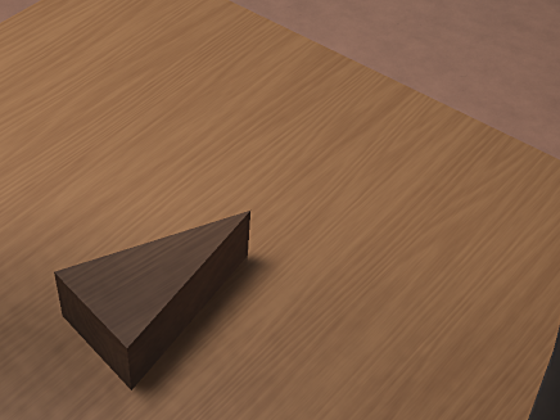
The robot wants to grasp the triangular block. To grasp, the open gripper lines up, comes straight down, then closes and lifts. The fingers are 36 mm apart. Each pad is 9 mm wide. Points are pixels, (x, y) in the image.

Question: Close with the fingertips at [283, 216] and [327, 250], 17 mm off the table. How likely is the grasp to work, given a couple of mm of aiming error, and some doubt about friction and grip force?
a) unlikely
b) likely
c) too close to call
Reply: a
